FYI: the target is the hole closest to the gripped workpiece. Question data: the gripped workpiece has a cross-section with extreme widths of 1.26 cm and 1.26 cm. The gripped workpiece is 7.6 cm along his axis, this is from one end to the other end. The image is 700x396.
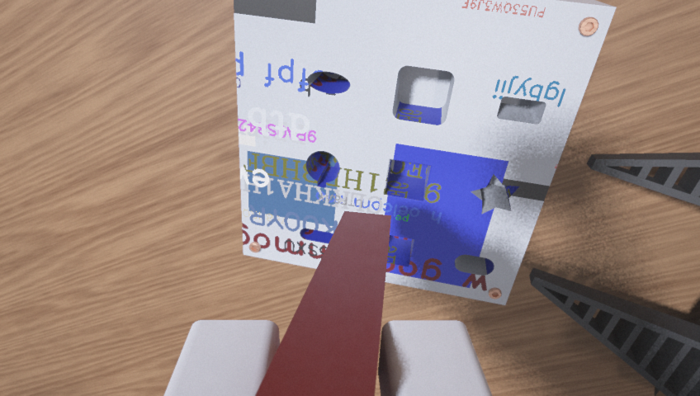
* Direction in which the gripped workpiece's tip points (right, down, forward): [0.12, -0.25, 0.96]
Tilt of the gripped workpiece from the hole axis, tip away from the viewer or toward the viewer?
Away
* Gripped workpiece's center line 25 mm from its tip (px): (356, 272)
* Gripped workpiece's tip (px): (366, 235)
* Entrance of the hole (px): (407, 181)
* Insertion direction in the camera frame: [0.18, -0.49, 0.85]
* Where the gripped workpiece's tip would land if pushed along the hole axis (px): (384, 167)
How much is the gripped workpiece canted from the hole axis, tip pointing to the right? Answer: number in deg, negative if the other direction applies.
-1
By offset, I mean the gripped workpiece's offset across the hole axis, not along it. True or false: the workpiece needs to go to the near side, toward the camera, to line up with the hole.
False
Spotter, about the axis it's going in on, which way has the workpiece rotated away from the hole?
Counterclockwise
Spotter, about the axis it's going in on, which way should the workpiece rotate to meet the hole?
Clockwise
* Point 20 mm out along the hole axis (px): (402, 209)
